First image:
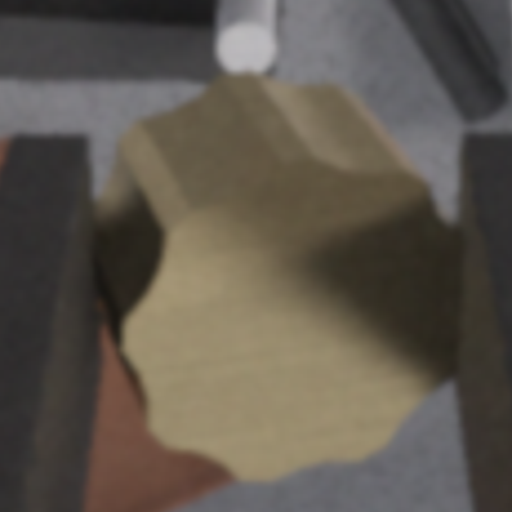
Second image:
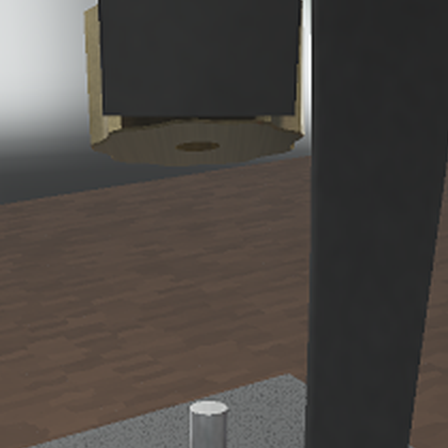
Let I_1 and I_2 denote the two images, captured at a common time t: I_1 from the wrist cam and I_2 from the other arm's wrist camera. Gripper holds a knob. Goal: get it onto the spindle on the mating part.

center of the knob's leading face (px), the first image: (245, 224)
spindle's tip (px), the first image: (246, 49)
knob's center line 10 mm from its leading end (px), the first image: (286, 291)
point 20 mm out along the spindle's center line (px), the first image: (247, 155)
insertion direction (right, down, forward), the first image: [-0.02, -0.48, 0.88]
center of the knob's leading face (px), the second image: (197, 146)
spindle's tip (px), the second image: (208, 407)
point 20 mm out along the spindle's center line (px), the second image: (208, 257)
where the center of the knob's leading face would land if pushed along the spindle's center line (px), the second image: (198, 408)
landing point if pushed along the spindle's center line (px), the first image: (244, 35)
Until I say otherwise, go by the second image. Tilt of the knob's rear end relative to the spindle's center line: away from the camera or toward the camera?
away
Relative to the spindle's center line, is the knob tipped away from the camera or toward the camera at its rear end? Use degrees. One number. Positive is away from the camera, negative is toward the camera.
17
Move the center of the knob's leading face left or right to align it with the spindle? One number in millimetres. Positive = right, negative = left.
1.3
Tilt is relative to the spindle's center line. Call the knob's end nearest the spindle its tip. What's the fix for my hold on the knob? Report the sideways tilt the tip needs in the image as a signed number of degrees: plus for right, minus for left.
-2°
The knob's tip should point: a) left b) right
a
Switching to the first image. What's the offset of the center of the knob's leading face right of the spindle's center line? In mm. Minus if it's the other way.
-0.2
